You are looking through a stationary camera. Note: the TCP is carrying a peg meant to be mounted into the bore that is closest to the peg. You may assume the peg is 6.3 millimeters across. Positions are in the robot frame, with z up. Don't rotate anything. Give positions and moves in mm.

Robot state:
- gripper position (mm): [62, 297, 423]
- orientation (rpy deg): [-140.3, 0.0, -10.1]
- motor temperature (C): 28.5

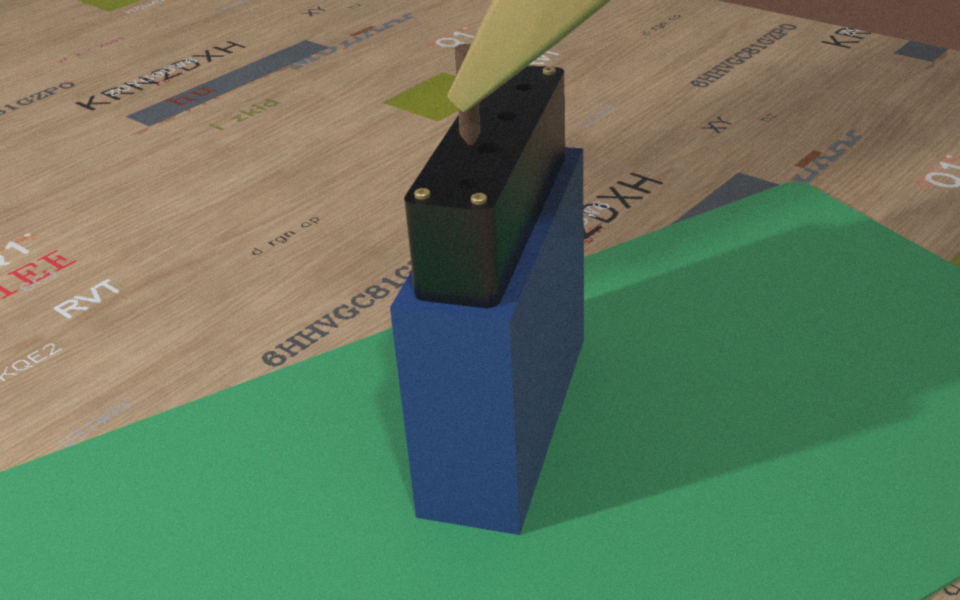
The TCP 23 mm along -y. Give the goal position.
[62, 274, 423]
